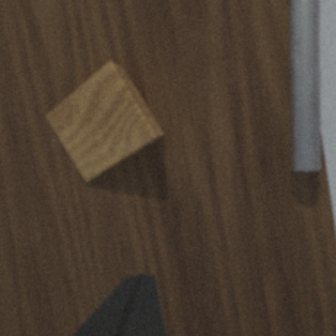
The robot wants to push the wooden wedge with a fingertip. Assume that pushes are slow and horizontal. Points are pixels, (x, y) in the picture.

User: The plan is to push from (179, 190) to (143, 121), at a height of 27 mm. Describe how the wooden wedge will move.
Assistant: It slides, and turns counterclockwise by about 15° (seen from above).
